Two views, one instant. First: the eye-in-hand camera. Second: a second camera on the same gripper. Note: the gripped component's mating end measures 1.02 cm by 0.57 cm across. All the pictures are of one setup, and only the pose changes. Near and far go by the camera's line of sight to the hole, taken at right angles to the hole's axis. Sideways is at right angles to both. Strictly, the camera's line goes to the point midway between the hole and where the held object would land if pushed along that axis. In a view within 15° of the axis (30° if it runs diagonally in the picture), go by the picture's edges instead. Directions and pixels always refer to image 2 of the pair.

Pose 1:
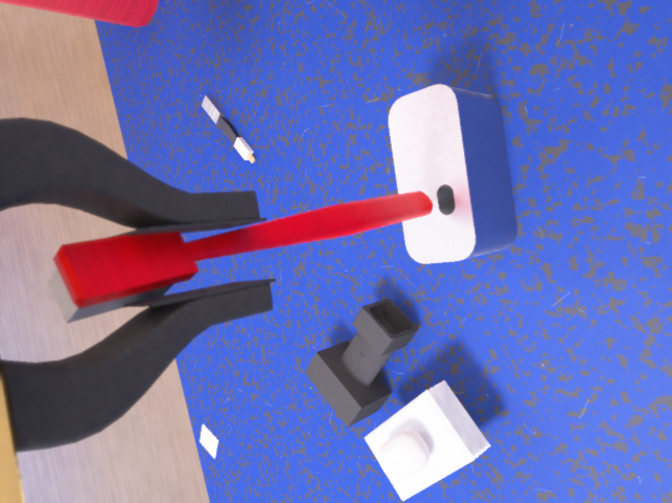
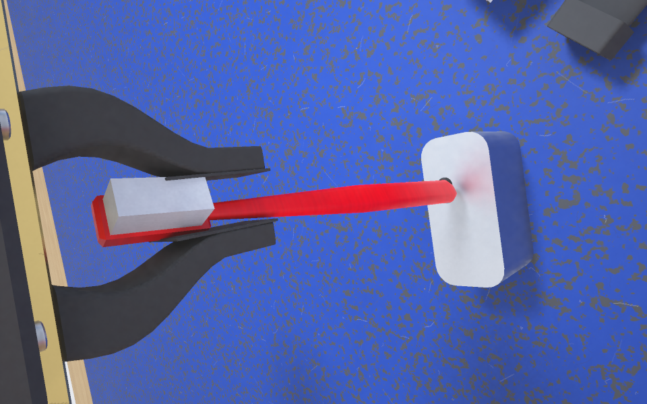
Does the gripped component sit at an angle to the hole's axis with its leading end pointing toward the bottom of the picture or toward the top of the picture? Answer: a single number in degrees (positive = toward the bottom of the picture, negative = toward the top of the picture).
4
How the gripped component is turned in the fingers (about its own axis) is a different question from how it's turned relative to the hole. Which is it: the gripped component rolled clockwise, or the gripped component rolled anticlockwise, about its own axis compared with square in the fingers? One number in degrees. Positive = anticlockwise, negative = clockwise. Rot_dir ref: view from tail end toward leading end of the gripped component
25
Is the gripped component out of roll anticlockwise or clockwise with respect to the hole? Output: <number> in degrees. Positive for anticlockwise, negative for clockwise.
25
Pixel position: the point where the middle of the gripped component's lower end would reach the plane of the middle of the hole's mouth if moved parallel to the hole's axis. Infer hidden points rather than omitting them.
(456, 189)
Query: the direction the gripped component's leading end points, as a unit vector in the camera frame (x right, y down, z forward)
[0.76, -0.07, 0.64]

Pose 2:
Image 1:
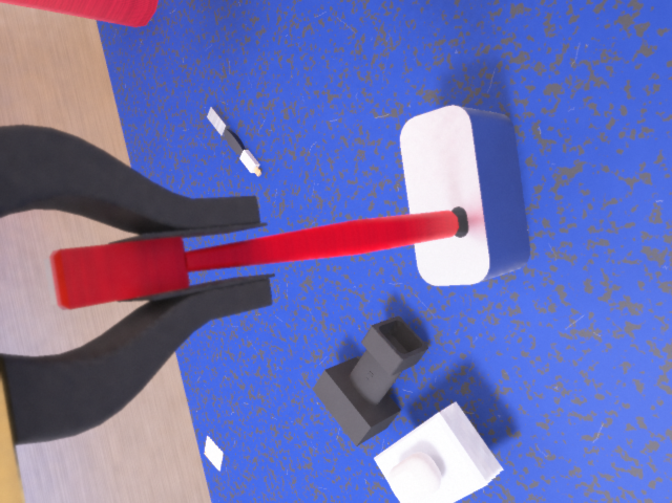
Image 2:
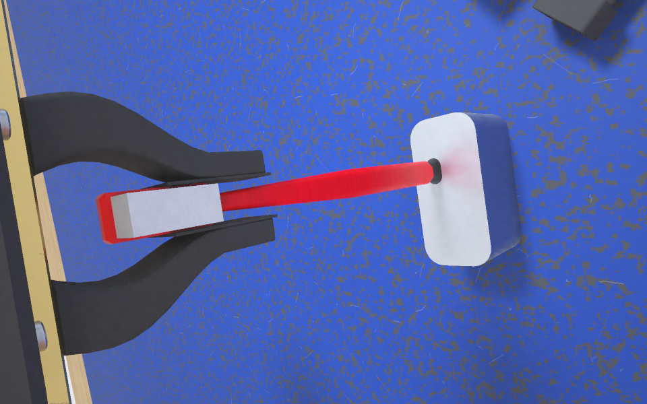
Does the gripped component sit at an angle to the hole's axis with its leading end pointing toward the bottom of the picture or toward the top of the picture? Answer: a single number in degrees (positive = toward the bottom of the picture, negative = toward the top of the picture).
0
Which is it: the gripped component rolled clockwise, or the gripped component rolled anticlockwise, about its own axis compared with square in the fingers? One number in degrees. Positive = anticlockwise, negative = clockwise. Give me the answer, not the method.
0
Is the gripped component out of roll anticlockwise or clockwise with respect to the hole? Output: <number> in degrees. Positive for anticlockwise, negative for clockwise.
0
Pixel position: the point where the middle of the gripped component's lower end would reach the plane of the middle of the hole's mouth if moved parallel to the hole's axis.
(434, 171)
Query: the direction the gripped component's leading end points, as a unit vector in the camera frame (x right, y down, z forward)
[0.69, -0.12, 0.72]

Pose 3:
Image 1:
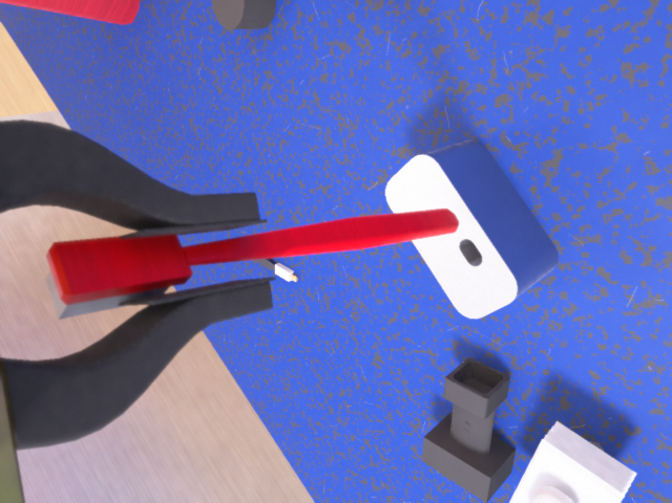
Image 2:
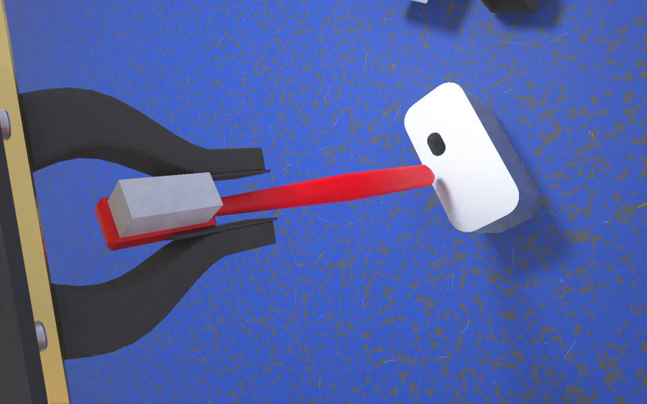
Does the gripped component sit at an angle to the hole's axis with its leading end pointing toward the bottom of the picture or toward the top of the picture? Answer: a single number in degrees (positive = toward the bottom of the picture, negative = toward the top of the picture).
-12
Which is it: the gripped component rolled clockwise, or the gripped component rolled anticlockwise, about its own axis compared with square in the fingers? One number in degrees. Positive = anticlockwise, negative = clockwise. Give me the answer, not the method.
25
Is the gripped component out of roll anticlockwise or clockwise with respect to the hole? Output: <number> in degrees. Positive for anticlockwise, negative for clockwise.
1
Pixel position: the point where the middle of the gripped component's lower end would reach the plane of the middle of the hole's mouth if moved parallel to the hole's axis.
(436, 176)
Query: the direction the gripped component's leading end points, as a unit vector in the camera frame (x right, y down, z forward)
[0.69, -0.12, 0.72]

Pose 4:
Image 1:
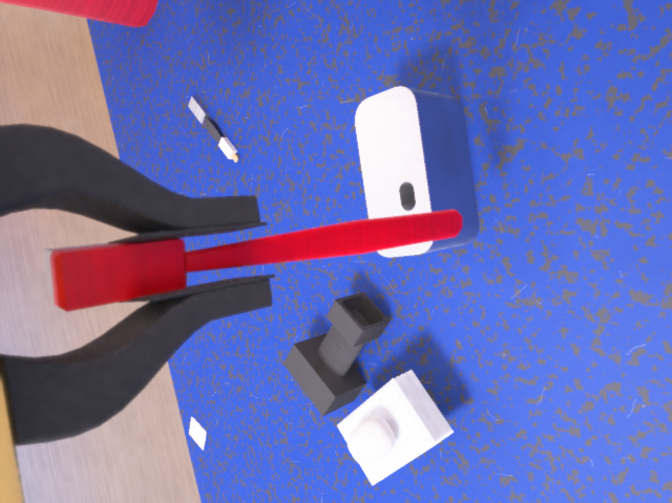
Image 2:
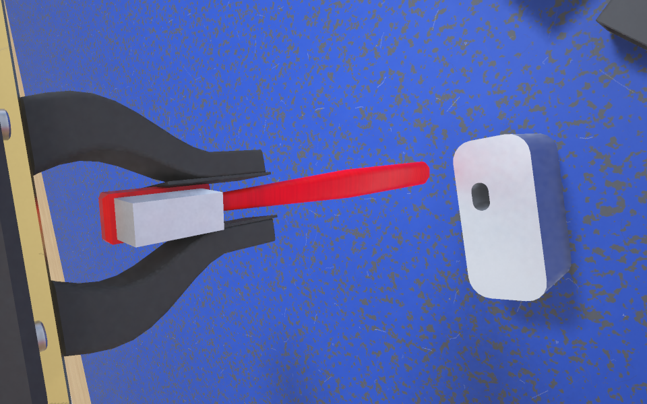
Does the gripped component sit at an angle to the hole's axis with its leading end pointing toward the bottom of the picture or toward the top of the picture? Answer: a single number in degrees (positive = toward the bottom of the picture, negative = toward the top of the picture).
0
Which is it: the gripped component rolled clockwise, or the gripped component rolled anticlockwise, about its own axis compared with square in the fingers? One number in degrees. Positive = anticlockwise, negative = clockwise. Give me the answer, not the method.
-12
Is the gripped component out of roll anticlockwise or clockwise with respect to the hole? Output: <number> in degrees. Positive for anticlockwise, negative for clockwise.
-12
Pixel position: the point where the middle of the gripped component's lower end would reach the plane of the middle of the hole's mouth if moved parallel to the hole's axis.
(428, 171)
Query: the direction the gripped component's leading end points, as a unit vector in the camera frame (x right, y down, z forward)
[0.67, -0.12, 0.73]
